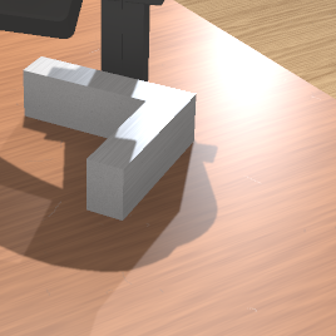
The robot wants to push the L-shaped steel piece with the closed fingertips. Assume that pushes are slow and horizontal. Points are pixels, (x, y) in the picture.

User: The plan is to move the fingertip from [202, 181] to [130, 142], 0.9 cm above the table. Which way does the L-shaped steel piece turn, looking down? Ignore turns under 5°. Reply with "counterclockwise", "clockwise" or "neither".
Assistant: neither
